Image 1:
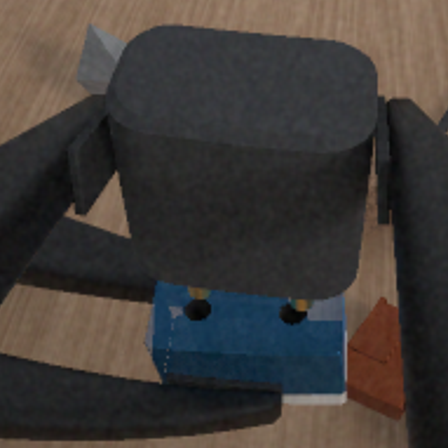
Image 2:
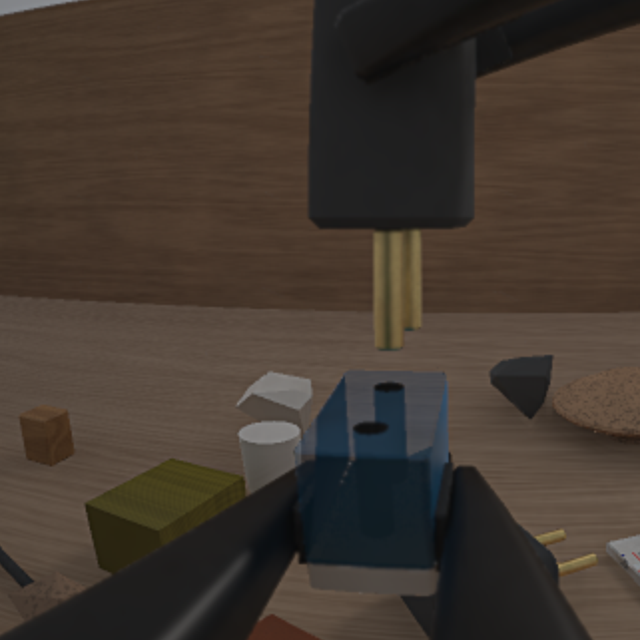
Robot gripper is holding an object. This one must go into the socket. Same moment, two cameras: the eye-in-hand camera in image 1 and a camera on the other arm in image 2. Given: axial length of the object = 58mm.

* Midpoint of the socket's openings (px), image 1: [245, 312]
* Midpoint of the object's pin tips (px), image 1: [250, 297]
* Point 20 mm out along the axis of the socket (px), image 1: [232, 256]
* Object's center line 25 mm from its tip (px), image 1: [247, 220]
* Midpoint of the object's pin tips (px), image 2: [400, 338]
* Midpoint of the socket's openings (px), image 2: [380, 406]
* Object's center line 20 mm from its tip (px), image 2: [399, 215]
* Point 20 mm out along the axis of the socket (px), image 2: [376, 286]
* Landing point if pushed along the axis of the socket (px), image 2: [402, 400]
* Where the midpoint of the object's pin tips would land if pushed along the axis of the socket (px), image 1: [257, 325]
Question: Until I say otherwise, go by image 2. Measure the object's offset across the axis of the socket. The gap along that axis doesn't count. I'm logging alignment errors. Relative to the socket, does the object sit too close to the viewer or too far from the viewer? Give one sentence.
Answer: It sits too far from the viewer.
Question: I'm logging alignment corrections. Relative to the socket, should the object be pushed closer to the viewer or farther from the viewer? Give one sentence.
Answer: It should be pushed closer to the viewer.
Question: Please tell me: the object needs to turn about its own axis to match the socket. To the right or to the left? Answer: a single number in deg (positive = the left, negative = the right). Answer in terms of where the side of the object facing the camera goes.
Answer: -2
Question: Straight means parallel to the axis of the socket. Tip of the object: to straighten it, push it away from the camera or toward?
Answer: Away
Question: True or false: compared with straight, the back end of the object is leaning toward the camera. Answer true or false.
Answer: false
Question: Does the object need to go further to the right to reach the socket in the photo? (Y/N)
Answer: N
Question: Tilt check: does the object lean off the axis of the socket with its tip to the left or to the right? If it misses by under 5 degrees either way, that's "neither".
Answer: neither
